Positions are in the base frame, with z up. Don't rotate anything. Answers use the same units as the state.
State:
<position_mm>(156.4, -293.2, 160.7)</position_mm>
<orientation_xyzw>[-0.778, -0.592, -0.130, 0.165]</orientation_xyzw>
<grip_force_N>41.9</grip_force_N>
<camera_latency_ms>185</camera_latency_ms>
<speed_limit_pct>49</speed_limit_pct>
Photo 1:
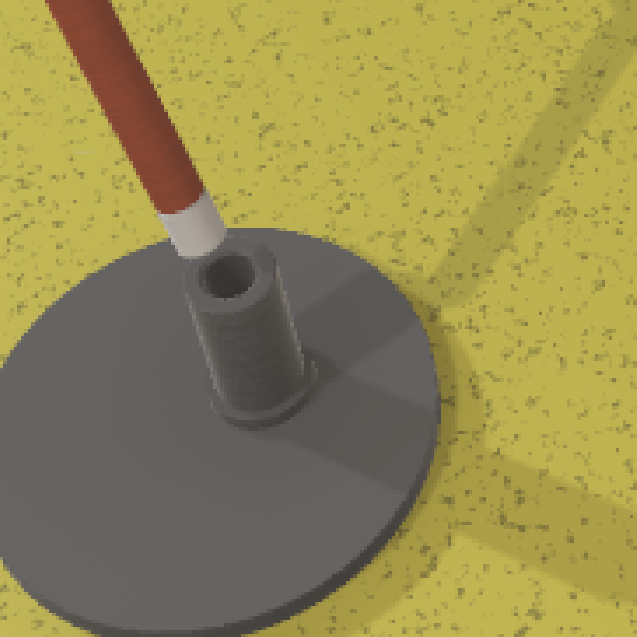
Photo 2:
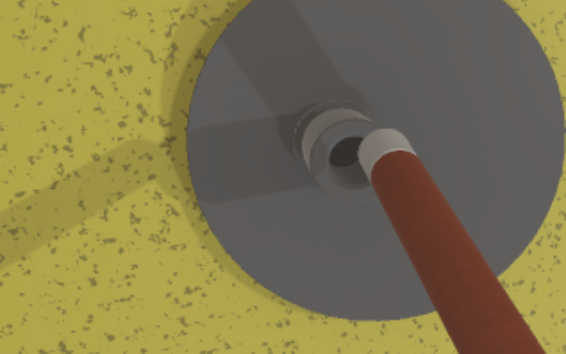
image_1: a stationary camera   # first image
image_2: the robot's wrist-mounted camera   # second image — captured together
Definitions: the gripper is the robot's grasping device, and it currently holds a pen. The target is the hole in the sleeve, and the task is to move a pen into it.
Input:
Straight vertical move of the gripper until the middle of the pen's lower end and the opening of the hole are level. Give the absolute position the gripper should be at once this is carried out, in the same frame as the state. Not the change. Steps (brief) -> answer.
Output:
Now at (156.4, -293.2, 160.7)
Move by (0.0, 0.0, -16.8)
x: 156.4 + 0.0 = 156.4
y: -293.2 + 0.0 = -293.2
z: 160.7 - 16.8 = 143.9
Answer: (156.4, -293.2, 143.9)

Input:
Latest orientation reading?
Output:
[-0.778, -0.592, -0.130, 0.165]
